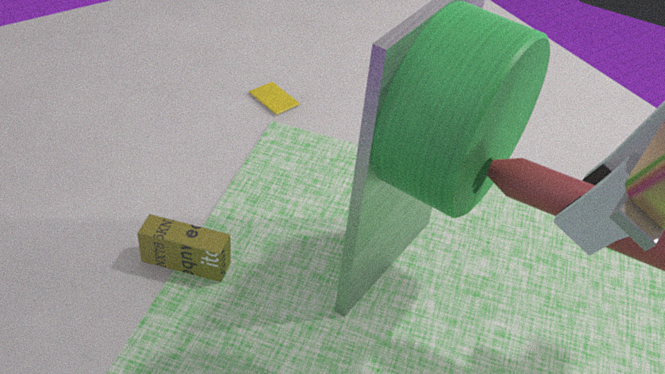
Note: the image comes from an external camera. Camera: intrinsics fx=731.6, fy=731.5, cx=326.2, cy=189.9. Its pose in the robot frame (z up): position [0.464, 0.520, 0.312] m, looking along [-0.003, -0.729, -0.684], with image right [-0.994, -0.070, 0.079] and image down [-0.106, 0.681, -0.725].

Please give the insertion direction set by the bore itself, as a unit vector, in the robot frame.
[0.85, -0.53, 0.00]
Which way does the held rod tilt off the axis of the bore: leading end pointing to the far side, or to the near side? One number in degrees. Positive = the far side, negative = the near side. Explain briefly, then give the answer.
If it were straight, the held rod would be seen about 78° from end-on
It's seen about 83° from end-on
Its tail end leans 83 - 78 = 5° to the far side, so its leading end points to the near side
Answer: -5
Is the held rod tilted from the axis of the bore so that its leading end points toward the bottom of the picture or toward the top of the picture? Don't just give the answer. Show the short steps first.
Leading end at (490, 167)
30 mm back along its center line: (549, 190)
If it were straight, that would be at (546, 195)
The difference has a component of 4.9 px toward the top of the picture
At about 2.1 px/mm, that's 4.9 / 2.1 = 2.3 mm
Its tail end leans asin(2.3 / 30) = 4° that way, so its leading end points toward the bottom of the picture
Answer: down
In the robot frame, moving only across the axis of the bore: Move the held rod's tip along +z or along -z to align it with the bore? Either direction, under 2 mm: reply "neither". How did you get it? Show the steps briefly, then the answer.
Move toward the bottom of the picture ≈ 5.9 mm, along [0.34, 0.55, -0.76]
Move to the far side ≈ -5.8 mm, along [-0.40, -0.65, -0.65]
z: 5.9 × -0.76 + -5.8 × -0.65 = -0.7 mm
Answer: neither
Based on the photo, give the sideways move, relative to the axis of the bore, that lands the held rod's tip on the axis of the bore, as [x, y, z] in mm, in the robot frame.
[4.3, 7.0, -0.8]
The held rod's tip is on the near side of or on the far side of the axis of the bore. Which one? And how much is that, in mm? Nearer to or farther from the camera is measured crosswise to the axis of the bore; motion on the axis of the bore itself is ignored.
Unclear from this view: somewhere between 1.0 mm to the near side and 9.0 mm to the far side. A closer look or another angle would help.
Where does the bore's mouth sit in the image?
(481, 176)
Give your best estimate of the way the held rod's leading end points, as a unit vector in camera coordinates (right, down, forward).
[-0.87, -0.38, 0.30]
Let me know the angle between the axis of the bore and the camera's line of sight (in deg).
78 degrees
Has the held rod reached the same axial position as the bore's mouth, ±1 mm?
yes
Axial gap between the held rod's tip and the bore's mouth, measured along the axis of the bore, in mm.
0.7 mm
